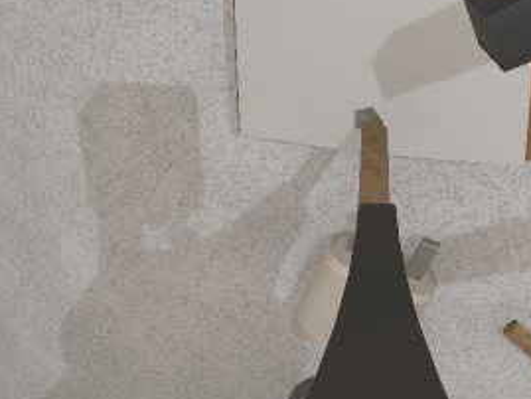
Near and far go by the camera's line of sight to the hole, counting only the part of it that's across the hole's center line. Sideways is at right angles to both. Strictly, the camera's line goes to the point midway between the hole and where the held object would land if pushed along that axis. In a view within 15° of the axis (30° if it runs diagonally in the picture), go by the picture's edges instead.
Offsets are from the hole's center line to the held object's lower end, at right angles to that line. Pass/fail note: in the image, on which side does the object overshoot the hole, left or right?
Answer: Right
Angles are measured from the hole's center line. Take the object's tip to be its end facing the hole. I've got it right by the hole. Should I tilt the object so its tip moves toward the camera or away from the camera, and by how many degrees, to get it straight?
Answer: Tip toward the camera, 6.9°
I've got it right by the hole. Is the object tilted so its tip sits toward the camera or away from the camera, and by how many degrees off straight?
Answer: Tip away from the camera, 6.9°
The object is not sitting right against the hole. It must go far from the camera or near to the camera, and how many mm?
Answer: Far from the camera, by 1.4 mm.
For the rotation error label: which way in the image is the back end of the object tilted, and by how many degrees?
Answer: Right, 10.6°
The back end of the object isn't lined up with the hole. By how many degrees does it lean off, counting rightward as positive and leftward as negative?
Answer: +10.6°
